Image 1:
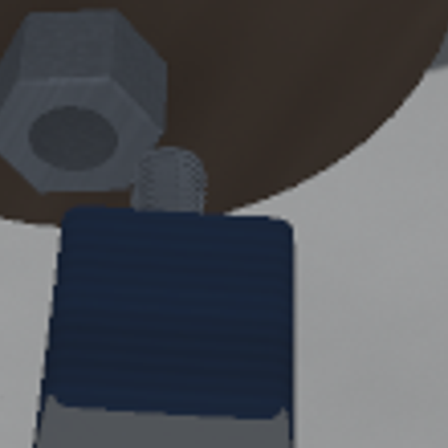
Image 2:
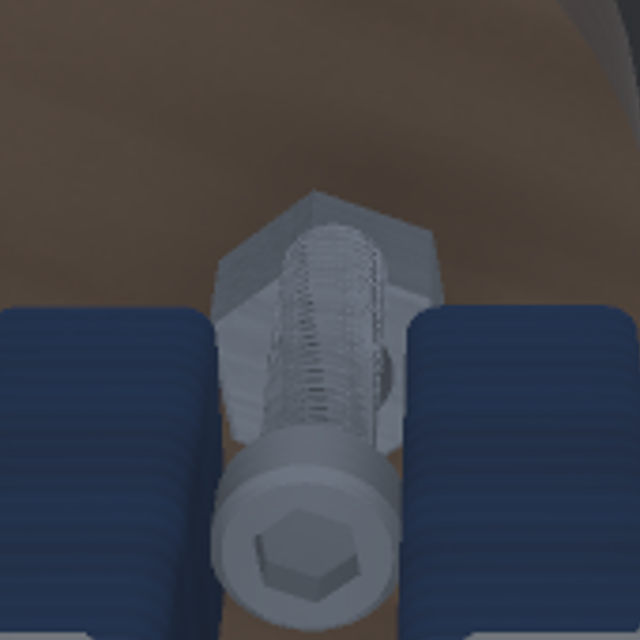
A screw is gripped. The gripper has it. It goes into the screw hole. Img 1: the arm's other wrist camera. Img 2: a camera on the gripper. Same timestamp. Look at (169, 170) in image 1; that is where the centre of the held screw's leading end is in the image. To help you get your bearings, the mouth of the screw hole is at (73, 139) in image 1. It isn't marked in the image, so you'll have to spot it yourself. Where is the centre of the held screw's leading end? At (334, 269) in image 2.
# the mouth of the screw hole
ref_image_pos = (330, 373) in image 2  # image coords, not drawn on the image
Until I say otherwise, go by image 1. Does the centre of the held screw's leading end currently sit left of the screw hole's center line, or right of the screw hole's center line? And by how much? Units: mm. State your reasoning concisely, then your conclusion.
Tip at (169, 170), screw hole at (73, 139)
Gap along the axis ≈ 2.5 mm
Pushed straight in, it lands at (170, 150)
Its miss has a component of 98.0 px right
Scale that way ≈ 11.93 px/mm
Offset = 98.0 / 11.93 = 8.2 mm
Answer: right, 8.2 mm

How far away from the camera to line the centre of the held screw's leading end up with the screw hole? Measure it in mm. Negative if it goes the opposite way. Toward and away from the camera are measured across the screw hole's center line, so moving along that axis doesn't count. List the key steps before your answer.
Image 1: tip at (169, 170), screw hole at (73, 139)
Image 2: tip at (334, 269), screw hole at (330, 373)
Let g be the gap along the axis, d the offset away from image 1's camera, and s the offset to the right in image 1
s ≈ 8.2 mm
In image 1 it looks 1.9 mm out along the axis: 0.68 g + 0.73 d - 0.03 s = 1.9
In image 2 it looks -0.2 mm across the axis (right is positive): 1.0 d - 0.08 s = -0.2
Solving: g = 2.7 mm, d = 0.5 mm
Answer: -0.5

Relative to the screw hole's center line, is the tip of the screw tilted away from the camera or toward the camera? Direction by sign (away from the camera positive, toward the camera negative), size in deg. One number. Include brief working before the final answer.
Tip at (169, 170)
10 mm back along its center line: (165, 254)
If it were straight, that would be at (165, 255)
The difference has a component of 0.5 px toward the camera
At about 8.54 px/mm, that's 0.5 / 8.54 = 0.1 mm
Its back end leans asin(0.1 / 10) = 1° that way, so its tip points away from the camera
Answer: 1

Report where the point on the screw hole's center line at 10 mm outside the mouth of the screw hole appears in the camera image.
(64, 221)

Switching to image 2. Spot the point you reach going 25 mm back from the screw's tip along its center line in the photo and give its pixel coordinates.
(312, 500)

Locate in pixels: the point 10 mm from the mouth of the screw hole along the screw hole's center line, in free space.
(323, 461)

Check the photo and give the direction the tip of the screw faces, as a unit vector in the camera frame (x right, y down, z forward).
[0.02, -0.52, 0.86]

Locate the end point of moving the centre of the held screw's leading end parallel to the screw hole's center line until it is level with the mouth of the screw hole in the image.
(336, 249)
